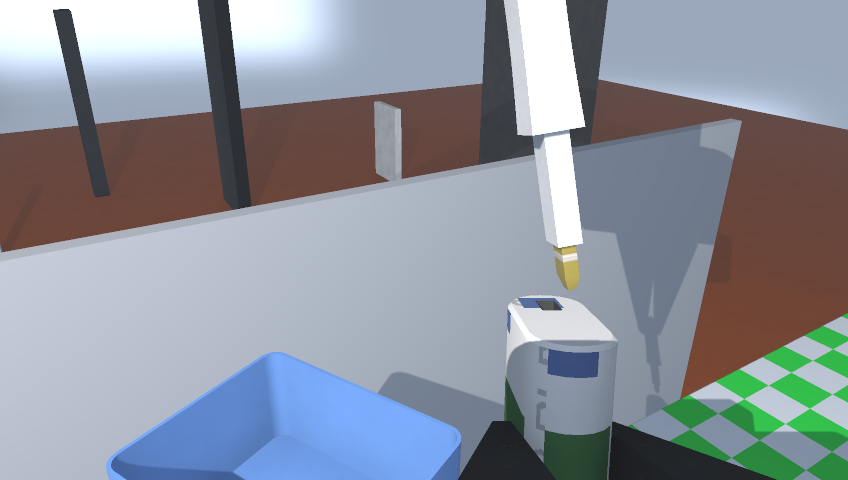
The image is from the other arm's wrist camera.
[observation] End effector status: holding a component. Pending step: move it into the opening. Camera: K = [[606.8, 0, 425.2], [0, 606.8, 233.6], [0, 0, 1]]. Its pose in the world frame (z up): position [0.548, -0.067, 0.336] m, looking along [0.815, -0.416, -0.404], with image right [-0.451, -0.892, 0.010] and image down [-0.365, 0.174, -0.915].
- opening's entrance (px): (548, 305)
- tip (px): (569, 287)
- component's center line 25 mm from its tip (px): (553, 156)
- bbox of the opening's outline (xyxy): [534, 300, 562, 310]
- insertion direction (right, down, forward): [-0.01, 0.98, 0.17]
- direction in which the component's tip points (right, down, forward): [0.16, 0.97, 0.18]
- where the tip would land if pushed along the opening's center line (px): (569, 292)

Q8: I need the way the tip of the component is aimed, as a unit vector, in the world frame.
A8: [-0.28, -0.05, -0.96]

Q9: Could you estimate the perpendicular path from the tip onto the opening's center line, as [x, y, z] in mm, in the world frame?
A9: [-4.7, 8.7, 2.0]

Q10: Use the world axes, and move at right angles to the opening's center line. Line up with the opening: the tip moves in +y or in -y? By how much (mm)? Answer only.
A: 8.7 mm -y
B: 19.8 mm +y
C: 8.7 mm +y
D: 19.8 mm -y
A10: C

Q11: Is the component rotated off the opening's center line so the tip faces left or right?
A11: right

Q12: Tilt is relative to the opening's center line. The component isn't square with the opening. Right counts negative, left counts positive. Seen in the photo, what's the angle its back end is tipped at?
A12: 9.5°

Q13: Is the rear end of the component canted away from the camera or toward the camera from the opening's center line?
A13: toward

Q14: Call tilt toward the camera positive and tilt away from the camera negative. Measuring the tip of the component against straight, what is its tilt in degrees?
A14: -2.9°

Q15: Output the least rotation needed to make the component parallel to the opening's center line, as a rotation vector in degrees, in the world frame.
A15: [9, -4, -2]

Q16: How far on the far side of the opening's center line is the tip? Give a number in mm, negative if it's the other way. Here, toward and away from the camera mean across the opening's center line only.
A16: 9.4

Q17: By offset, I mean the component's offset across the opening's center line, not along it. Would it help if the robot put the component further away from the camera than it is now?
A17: No

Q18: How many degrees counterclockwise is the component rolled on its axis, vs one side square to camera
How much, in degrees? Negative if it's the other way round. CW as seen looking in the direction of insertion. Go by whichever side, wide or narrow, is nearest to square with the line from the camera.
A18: 16.6
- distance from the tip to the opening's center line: 10.1 mm
